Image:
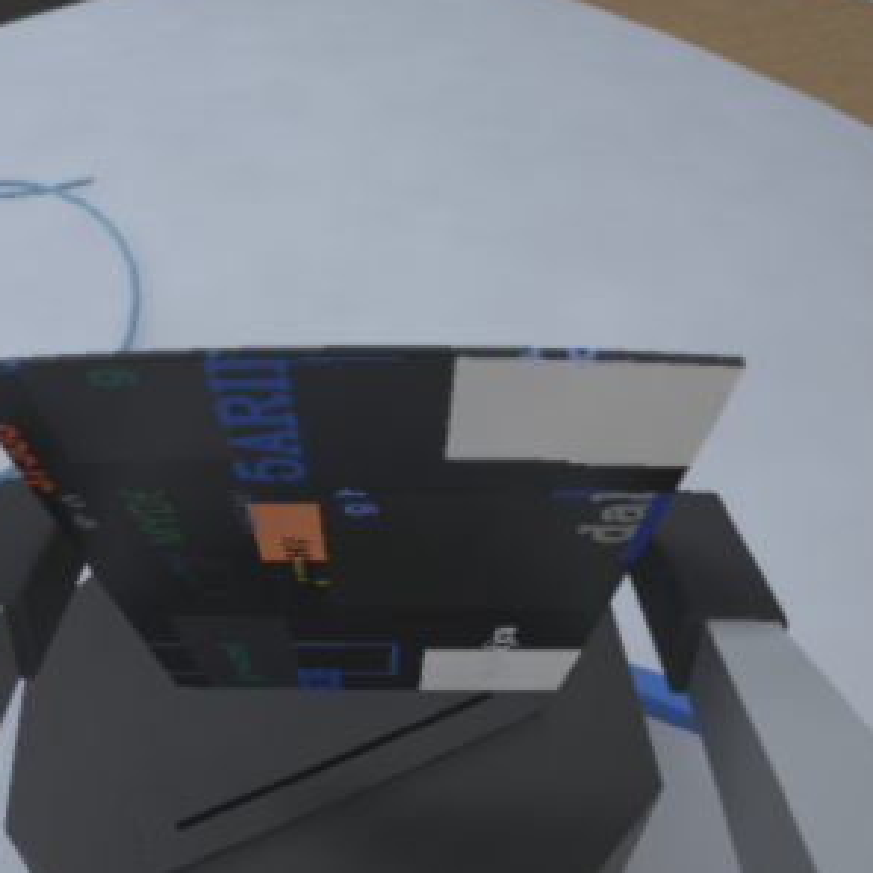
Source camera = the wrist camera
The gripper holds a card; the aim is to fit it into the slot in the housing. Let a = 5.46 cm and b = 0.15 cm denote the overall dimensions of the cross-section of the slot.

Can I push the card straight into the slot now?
No. Tilt the card's tail end 22° away from the camera, pivoting on its tip. Turn it 28° counterclockwise, as seen from its tail end. Move the card 4.0 mm left and 0.9 mm towards the camera. Then push it straight in.
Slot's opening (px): (340, 758)
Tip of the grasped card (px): (366, 687)
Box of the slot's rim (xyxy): [180, 691, 489, 829]
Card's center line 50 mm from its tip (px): (356, 555)
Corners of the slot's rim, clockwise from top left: (180, 821), (485, 691), (489, 698), (183, 829)
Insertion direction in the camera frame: [0.02, 0.64, 0.77]
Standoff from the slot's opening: 17.5 mm
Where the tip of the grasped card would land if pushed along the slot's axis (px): (366, 753)
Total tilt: 22°
